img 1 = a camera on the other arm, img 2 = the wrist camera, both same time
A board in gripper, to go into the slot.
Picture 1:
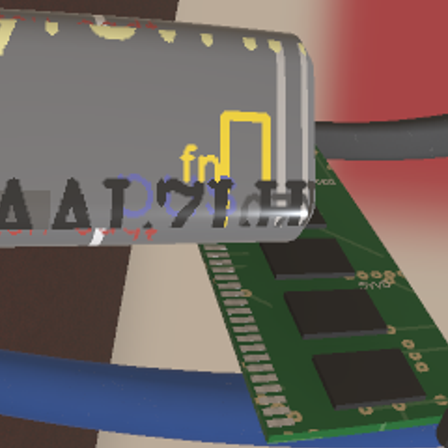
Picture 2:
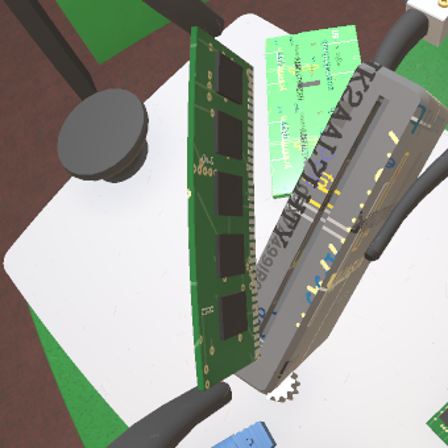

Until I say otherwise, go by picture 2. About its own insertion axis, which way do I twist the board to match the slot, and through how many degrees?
Clockwise, through 32 degrees.

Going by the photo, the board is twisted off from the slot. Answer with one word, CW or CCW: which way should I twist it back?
CW

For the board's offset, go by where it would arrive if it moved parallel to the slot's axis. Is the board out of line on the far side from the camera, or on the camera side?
On the far side from the camera, 12.5 mm.

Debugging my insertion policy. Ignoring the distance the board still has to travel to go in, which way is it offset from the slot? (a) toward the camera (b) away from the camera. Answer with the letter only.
b

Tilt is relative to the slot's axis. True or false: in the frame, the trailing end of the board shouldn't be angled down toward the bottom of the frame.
False

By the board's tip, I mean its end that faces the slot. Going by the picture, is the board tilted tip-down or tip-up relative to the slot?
tip-down

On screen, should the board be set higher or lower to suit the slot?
lower

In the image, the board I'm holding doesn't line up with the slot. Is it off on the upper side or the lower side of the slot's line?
upper

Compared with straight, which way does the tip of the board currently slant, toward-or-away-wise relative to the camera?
Away from the camera

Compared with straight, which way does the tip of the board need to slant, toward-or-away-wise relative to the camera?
Toward the camera
